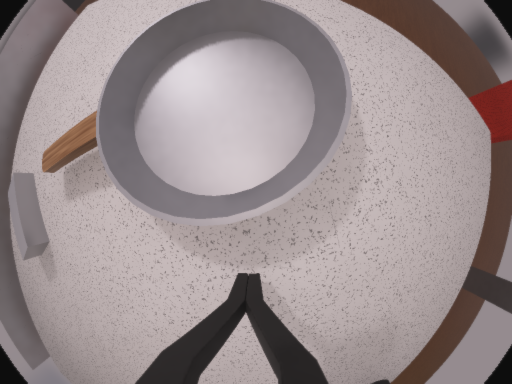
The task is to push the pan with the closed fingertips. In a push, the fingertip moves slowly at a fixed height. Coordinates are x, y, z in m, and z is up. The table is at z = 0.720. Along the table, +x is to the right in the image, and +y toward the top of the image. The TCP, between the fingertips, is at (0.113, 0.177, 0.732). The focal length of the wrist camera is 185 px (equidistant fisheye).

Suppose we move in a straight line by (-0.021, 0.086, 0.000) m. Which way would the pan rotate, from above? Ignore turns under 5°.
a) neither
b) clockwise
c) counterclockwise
a
